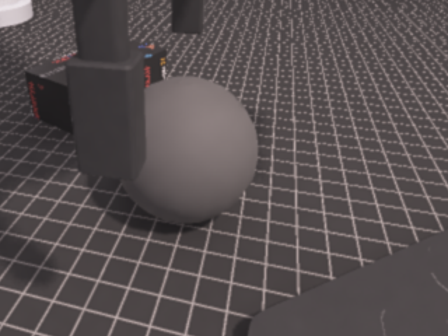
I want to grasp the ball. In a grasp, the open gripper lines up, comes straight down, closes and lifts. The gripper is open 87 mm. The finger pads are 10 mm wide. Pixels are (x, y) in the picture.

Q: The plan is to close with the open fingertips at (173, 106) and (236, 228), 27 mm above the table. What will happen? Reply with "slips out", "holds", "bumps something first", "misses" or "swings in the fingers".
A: holds
